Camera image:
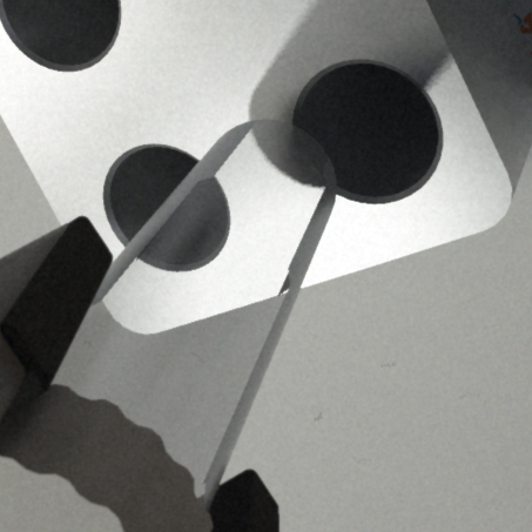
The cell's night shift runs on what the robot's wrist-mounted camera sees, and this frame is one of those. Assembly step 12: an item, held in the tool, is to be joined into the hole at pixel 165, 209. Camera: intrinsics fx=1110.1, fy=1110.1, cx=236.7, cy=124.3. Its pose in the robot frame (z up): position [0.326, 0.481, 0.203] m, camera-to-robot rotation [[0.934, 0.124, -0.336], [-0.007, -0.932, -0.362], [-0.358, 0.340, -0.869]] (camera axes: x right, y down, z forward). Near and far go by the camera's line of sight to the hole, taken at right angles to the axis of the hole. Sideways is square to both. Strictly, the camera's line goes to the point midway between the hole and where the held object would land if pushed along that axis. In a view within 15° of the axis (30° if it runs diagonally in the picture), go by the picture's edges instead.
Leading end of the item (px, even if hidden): x=270, y=183
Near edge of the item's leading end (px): x=310, y=141
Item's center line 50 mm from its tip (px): x=181, y=327
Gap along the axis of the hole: 8.5 mm
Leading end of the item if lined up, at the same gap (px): x=143, y=230
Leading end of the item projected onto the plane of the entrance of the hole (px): x=288, y=162
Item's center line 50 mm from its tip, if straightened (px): x=121, y=355
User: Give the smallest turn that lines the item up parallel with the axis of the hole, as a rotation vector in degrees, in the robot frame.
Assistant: [5, -8, 0]
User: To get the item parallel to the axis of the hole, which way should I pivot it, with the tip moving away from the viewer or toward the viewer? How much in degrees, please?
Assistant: Toward, 9°
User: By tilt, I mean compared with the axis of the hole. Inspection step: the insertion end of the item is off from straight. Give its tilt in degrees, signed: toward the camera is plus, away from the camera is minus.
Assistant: -9°
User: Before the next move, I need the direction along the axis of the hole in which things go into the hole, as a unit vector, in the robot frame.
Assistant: [0.00, 0.00, -1.00]
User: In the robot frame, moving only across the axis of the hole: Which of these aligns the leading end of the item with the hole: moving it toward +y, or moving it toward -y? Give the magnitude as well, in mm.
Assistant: -y, 11.7 mm
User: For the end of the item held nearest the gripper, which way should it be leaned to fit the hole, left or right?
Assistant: left
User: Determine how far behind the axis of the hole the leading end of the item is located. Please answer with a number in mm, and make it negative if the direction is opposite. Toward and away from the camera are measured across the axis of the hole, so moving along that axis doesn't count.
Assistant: -22.7
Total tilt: 10°
